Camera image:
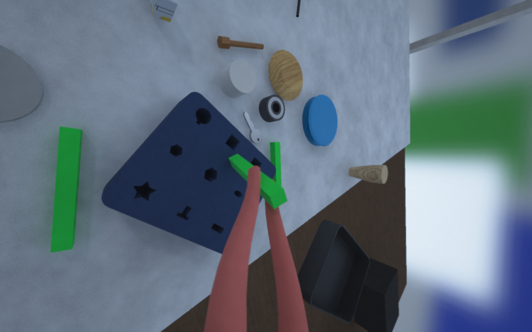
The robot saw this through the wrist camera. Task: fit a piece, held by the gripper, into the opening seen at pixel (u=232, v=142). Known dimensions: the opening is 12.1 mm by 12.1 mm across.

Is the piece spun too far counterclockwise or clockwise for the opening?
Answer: Clockwise

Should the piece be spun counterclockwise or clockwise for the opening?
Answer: Counterclockwise

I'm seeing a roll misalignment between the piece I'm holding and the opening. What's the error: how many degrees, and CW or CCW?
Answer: 25° CW

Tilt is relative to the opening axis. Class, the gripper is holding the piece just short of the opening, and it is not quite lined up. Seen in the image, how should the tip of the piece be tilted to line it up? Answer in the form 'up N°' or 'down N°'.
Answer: down 14°

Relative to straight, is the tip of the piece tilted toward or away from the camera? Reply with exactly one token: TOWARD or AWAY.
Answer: AWAY

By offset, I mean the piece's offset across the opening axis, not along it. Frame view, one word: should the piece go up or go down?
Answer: up

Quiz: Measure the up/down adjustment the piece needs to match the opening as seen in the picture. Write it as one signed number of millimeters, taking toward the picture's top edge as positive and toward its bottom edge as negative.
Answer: +19 mm

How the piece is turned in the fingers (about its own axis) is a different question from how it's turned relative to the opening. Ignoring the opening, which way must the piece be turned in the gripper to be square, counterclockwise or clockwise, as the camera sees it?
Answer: It must be turned counterclockwise in the gripper.

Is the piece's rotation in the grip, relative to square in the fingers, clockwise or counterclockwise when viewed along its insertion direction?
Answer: Clockwise
